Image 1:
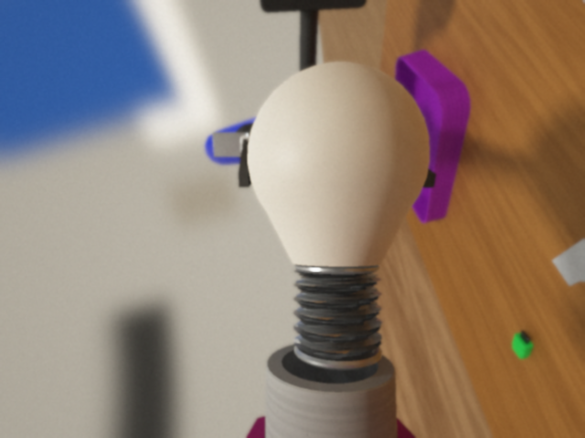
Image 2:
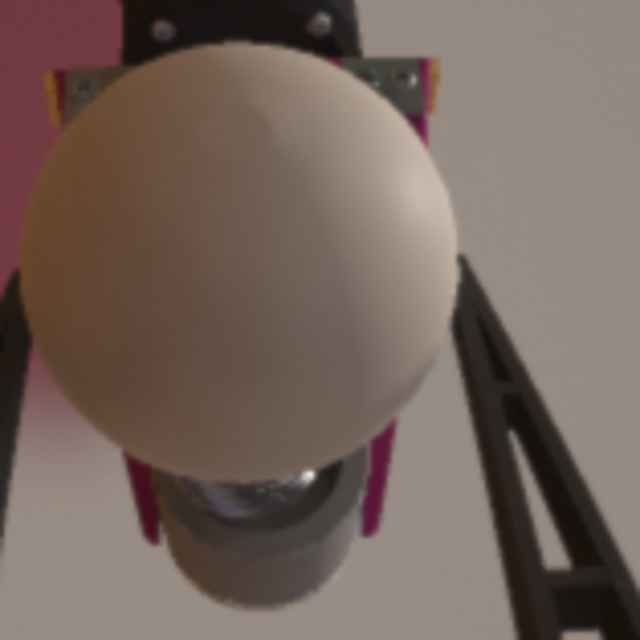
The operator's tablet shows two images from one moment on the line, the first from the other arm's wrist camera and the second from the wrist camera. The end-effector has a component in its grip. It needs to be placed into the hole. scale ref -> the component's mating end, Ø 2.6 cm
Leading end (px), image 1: (337, 353)
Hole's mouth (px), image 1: (329, 361)
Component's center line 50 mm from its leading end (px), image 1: (335, 183)
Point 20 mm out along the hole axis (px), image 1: (328, 291)
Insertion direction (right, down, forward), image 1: [0.00, 1.00, -0.07]
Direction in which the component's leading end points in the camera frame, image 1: [0.00, 1.00, -0.08]
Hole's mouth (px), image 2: (259, 453)
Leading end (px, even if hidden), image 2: (245, 448)
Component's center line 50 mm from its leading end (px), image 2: (239, 294)
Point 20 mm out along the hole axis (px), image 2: (259, 400)
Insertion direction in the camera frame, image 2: [0.04, 0.42, 0.91]
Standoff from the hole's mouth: 2.3 mm
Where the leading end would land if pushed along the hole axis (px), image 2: (245, 454)
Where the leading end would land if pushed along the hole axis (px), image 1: (337, 361)
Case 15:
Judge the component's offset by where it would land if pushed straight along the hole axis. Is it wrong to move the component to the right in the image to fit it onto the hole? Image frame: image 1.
Yes
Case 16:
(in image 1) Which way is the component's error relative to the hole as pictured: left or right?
Right
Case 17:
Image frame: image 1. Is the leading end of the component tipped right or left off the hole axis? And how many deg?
0 degrees
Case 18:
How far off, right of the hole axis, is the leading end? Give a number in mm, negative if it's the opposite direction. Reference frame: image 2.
-2.4
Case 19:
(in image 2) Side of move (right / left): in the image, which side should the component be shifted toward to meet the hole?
Right
